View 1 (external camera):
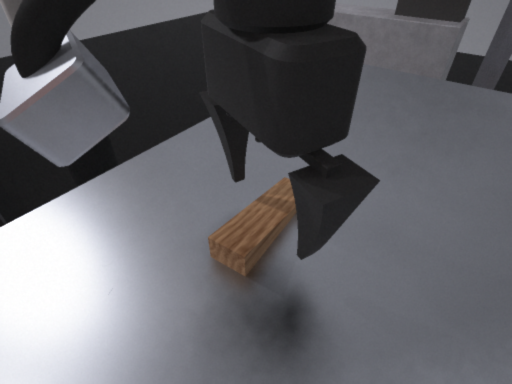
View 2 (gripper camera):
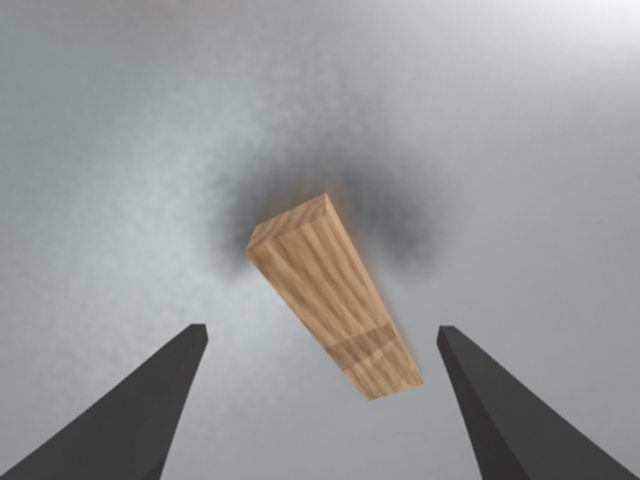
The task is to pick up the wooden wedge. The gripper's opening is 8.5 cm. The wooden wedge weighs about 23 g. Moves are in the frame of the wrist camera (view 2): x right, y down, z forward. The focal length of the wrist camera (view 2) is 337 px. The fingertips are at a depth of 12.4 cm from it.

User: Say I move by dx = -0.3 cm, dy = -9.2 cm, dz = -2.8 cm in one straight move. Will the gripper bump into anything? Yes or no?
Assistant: No

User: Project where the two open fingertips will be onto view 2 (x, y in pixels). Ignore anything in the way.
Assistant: [163, 36] and [462, 37]

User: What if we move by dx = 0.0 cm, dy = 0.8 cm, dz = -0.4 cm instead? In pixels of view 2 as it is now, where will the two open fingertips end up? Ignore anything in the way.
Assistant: [203, 355] and [442, 358]

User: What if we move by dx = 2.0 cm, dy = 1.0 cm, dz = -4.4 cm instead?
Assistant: [229, 423] and [585, 427]

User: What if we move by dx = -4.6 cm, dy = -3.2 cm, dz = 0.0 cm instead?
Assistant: [82, 244] and [312, 246]

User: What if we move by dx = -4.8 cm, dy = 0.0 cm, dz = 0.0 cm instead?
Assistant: [76, 331] and [306, 333]

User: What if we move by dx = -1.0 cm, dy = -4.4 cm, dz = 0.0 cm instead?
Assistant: [180, 212] and [410, 213]
